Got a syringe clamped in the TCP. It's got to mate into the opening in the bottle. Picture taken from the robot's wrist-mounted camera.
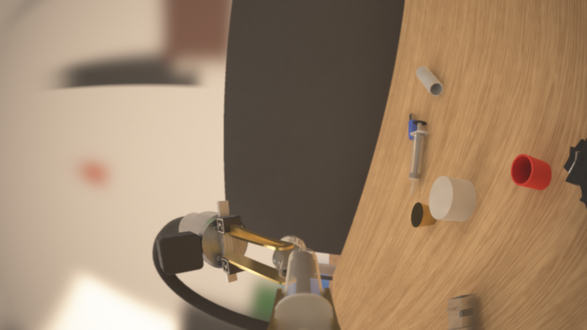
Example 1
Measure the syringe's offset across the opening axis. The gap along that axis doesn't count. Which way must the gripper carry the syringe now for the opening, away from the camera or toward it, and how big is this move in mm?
Away from the camera, 21.3 mm.
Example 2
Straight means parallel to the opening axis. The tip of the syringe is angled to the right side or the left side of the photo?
It is angled to the left side.
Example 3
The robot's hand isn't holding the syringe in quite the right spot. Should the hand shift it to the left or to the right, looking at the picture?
It should shift it to the left.
